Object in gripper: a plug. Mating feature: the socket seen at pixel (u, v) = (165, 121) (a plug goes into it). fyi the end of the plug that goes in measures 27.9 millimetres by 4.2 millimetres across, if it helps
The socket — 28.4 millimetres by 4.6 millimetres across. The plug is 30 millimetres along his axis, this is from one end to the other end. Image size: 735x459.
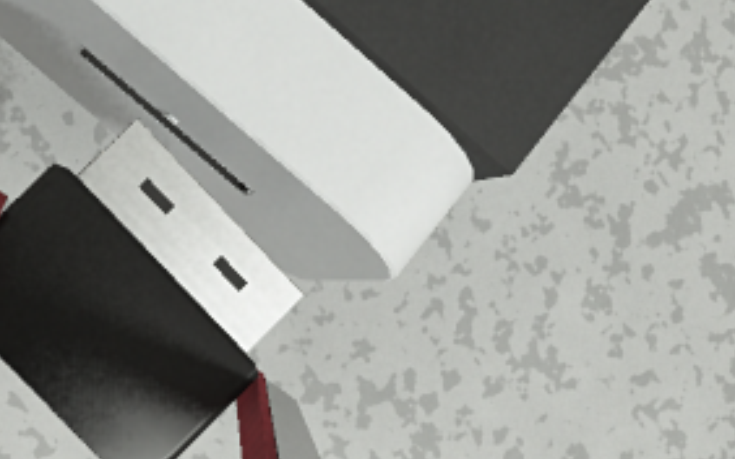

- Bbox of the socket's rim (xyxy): [79, 47, 250, 192]
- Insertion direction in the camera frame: [0.62, -0.77, 0.11]
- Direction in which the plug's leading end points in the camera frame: [0.70, -0.70, 0.12]
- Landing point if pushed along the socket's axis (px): [263, 151]
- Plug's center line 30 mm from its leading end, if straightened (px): [55, 409]
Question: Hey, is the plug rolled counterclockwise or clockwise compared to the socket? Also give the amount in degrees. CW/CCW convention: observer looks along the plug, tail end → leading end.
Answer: 0°
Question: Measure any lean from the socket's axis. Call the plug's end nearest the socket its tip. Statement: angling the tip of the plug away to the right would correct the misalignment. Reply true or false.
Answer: false
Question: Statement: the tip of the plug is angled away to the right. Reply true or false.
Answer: true
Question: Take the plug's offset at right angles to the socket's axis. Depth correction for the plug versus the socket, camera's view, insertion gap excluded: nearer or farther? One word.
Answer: farther
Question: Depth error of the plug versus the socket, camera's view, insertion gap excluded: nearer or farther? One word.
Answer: nearer
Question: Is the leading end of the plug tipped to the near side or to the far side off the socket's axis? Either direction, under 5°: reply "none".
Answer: none
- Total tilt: 6°
